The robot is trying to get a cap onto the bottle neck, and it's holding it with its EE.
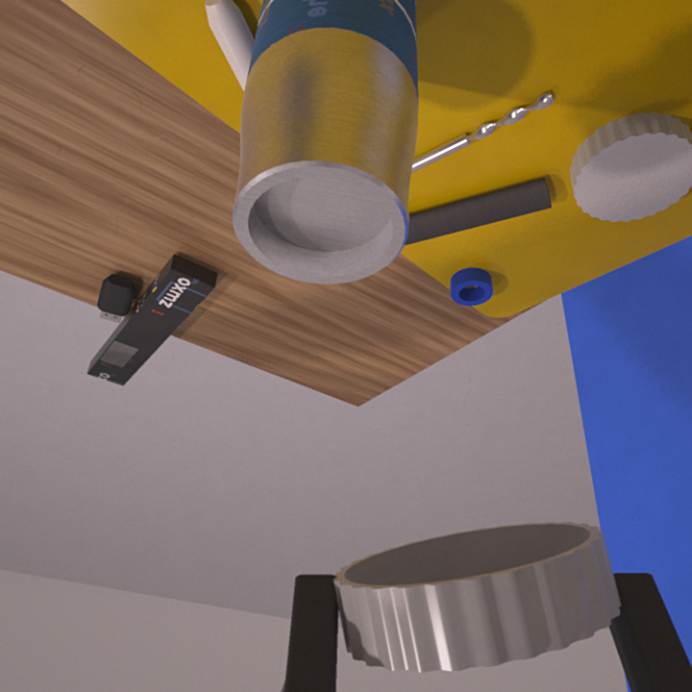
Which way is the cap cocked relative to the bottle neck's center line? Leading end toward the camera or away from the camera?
toward
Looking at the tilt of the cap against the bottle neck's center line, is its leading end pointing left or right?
left
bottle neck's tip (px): [320, 231]
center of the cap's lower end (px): [463, 551]
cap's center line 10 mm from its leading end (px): [475, 606]
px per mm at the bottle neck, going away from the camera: 2.7
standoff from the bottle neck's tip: 79.9 mm
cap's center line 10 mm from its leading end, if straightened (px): [466, 607]
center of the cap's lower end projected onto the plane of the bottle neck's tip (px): [447, 233]
